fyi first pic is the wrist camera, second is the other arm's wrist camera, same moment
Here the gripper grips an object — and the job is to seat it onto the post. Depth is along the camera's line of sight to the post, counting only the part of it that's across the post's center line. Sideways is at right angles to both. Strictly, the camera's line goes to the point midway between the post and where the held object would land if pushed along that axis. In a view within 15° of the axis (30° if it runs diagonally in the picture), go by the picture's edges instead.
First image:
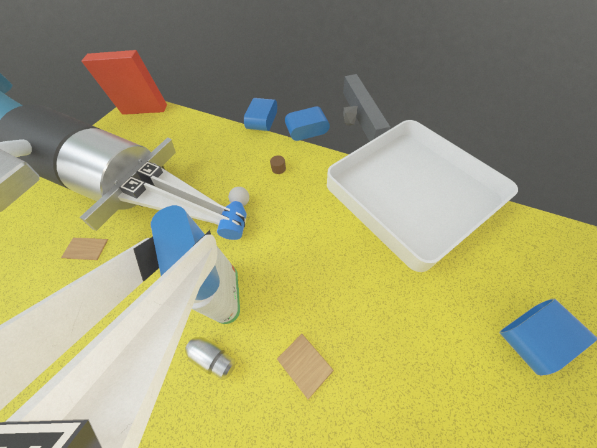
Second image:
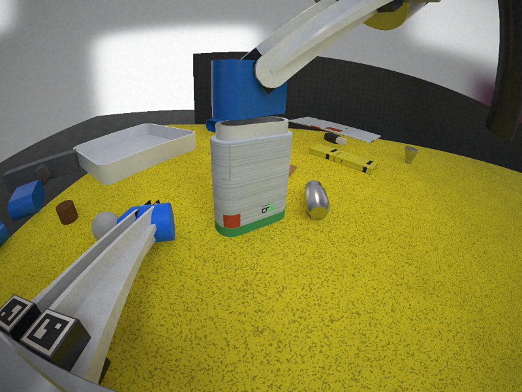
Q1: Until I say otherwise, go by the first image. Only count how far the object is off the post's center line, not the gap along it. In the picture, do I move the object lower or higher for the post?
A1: Move it lower in the picture.
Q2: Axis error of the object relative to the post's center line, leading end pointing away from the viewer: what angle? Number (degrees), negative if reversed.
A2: 0
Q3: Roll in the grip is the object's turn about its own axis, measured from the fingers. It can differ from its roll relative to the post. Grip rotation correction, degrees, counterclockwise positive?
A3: -24°
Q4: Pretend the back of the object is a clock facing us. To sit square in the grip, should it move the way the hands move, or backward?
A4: It should move the way the hands move, 24°.
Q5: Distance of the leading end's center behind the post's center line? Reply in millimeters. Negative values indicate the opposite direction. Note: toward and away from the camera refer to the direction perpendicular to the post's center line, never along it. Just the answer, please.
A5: -2.9
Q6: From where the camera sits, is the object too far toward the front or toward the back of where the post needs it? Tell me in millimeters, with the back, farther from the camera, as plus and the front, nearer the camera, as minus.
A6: -2.9 mm
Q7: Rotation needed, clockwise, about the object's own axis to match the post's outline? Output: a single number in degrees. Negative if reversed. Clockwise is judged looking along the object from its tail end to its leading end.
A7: +15
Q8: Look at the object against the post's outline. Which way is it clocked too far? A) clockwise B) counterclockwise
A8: B
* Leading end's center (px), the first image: (197, 262)
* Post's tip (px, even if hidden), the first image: (193, 265)
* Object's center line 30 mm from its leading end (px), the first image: (176, 243)
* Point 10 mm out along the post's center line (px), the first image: (187, 259)
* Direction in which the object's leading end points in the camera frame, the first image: [0.06, 0.50, 0.86]
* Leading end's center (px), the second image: (251, 113)
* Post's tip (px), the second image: (254, 120)
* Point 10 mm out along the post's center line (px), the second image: (254, 104)
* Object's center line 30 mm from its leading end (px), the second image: (252, 65)
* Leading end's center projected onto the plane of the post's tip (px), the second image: (251, 119)
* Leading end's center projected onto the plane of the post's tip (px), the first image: (199, 264)
